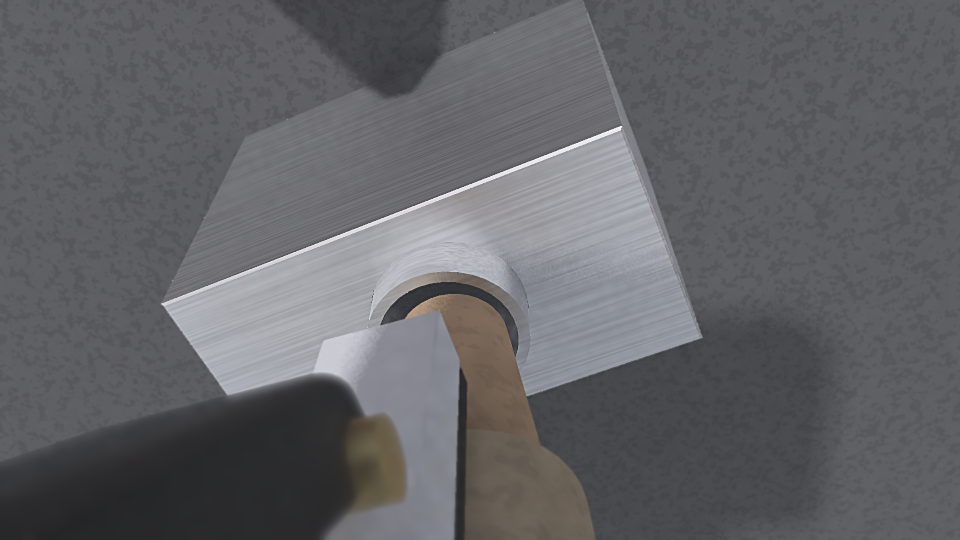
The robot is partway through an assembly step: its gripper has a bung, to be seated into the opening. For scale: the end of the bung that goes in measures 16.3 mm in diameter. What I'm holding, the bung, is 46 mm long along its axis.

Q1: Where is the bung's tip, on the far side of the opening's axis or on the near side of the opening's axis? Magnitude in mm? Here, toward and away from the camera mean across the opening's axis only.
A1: 0.5 mm to the near side

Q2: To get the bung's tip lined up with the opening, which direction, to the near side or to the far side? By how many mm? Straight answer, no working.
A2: 0.5 mm to the far side

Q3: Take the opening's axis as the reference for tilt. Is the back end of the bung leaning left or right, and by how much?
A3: Right, 4°

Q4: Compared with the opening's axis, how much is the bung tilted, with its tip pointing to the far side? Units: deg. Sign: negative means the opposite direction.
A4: 1

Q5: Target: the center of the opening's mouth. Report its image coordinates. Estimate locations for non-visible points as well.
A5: (448,341)

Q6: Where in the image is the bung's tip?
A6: (453,340)

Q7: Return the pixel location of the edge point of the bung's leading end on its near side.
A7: (455,293)

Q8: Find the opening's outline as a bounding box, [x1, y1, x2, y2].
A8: [378, 281, 518, 396]

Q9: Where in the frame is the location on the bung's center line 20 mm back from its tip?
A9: (461,451)

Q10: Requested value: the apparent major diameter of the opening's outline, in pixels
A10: 140

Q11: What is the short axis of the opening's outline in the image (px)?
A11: 113

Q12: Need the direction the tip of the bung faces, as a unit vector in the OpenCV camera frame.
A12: [-0.06, -0.50, 0.86]

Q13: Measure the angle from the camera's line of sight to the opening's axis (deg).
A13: 36

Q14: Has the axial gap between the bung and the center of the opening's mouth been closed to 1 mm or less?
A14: Yes

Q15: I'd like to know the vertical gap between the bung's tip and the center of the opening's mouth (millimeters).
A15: 0.6

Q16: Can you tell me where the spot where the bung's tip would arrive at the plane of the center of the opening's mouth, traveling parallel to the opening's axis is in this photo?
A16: (453,337)
